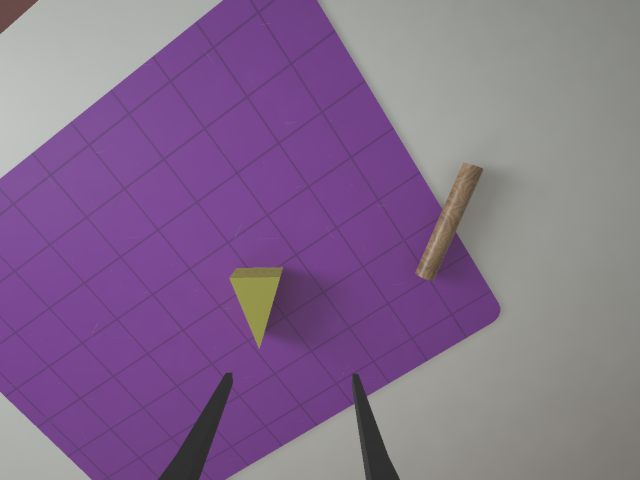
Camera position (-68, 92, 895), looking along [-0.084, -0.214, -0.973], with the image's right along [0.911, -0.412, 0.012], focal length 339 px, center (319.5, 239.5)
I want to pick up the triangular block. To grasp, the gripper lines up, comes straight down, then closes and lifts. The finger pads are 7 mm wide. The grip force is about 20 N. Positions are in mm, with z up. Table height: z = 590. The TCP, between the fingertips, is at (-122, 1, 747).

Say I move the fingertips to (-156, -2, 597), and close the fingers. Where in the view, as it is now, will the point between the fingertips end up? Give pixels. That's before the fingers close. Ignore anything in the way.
(272, 293)

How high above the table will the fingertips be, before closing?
7 mm

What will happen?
It's held firmly, and lifts cleanly.
